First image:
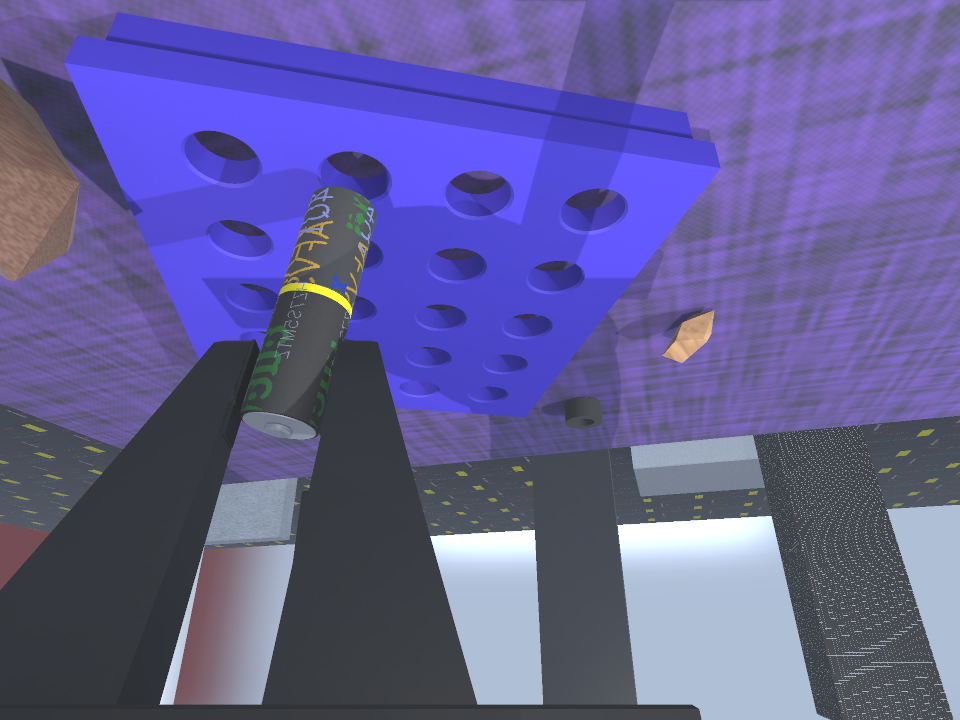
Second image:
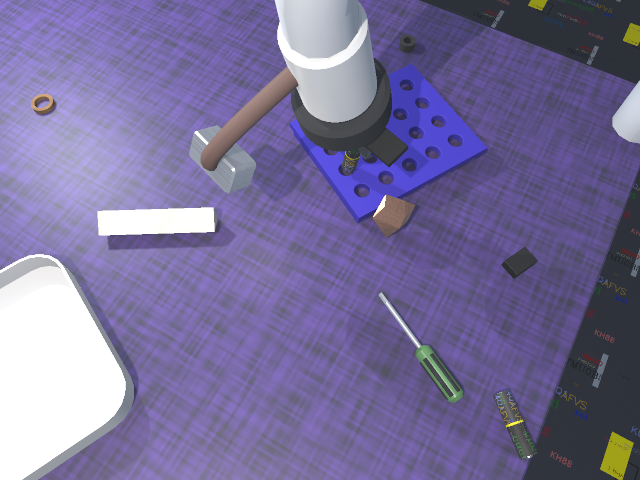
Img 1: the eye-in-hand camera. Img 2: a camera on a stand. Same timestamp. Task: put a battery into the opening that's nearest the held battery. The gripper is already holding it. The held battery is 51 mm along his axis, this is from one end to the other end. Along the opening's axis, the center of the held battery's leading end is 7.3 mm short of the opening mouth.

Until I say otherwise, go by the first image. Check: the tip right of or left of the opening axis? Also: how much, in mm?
Left, 2 mm
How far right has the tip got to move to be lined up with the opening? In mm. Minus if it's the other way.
2
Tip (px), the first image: (344, 208)
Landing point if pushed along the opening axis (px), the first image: (347, 182)
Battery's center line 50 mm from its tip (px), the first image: (279, 426)
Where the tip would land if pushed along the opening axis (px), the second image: (348, 169)
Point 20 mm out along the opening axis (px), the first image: (346, 253)
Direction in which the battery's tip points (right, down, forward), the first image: [0.14, -0.89, 0.45]
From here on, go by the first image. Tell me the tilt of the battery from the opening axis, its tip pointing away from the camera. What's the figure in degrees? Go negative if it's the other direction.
-3
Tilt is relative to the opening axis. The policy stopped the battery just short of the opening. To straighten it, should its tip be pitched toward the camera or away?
Its tip should be pitched away from the camera.
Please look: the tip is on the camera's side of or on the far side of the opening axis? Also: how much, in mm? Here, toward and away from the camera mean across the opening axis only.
Far side, 1 mm
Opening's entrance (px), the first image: (354, 179)
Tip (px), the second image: (349, 165)
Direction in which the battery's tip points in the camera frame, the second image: [-0.10, 0.35, 0.93]
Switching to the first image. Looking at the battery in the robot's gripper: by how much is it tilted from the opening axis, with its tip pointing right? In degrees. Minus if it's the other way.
7
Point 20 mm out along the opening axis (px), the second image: (347, 157)
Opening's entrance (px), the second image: (346, 169)
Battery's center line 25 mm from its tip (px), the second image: (353, 152)
